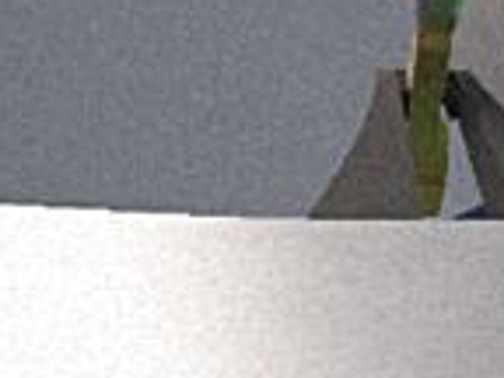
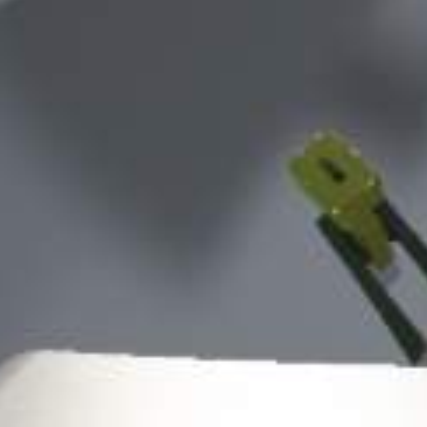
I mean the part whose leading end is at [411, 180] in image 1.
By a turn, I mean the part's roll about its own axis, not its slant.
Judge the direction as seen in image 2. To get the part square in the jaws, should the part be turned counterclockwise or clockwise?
Clockwise
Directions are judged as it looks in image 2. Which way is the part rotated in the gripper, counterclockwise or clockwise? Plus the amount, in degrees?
6 deg counterclockwise
